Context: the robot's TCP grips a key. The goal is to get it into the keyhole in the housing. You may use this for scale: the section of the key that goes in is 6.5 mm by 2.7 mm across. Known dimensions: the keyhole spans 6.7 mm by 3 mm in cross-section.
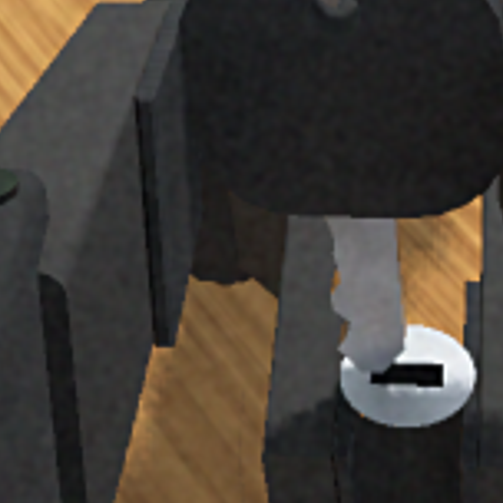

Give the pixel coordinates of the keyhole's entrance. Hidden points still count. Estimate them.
(407, 374)
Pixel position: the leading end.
(372, 361)
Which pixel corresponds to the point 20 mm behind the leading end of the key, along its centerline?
(356, 195)
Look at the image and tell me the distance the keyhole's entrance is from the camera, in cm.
13.1 cm
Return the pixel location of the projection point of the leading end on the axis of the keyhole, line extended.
(406, 361)
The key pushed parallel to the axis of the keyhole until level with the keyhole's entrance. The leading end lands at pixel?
(373, 374)
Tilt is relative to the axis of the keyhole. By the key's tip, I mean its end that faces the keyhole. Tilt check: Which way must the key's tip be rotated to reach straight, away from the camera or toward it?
The tip must be rotated 2° toward the camera.
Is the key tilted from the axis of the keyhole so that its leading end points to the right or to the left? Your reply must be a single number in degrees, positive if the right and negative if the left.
1
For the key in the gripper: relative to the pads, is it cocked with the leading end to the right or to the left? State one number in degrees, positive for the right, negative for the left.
3
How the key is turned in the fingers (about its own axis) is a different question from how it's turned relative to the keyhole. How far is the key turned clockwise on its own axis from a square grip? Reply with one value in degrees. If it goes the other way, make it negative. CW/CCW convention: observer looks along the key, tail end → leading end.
8
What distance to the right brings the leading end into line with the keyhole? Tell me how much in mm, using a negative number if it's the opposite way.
3.1
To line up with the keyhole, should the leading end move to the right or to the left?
Right
